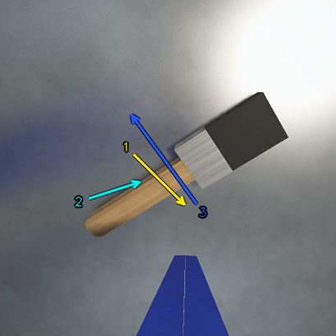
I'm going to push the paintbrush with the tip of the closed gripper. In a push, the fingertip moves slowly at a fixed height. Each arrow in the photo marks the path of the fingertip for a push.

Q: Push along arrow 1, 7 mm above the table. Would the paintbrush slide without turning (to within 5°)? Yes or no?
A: No
